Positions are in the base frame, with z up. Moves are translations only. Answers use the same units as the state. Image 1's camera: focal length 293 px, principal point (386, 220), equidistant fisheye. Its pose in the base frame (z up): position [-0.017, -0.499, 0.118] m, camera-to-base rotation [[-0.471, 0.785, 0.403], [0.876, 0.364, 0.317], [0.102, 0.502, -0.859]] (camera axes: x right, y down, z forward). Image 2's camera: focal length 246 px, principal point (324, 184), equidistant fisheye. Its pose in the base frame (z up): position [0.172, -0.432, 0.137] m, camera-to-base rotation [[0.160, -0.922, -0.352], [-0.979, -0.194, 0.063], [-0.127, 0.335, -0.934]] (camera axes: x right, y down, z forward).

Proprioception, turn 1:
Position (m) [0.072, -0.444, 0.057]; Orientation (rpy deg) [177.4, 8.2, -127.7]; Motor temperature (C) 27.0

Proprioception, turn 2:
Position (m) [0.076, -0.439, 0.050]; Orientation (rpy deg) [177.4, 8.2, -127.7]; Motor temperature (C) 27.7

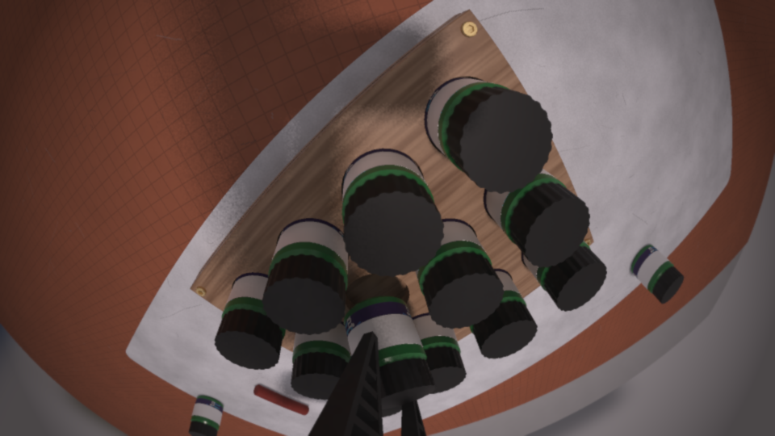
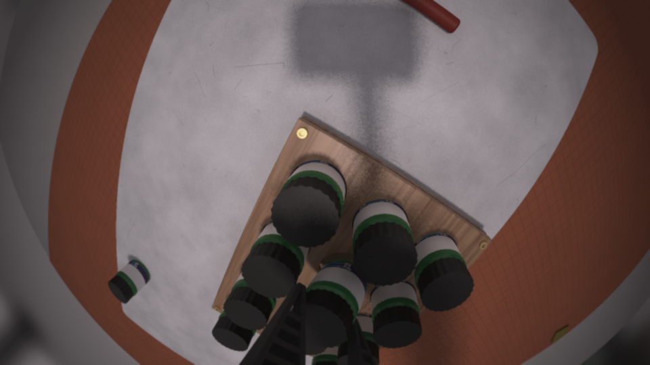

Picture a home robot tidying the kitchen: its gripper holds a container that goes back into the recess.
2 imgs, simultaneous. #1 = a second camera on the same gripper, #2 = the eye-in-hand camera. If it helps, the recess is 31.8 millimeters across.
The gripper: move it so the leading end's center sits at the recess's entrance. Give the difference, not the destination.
[-0.002, 0.001, -0.008]
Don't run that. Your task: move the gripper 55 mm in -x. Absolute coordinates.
[0.021, -0.439, 0.050]
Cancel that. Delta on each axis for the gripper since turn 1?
[0.004, 0.005, -0.007]
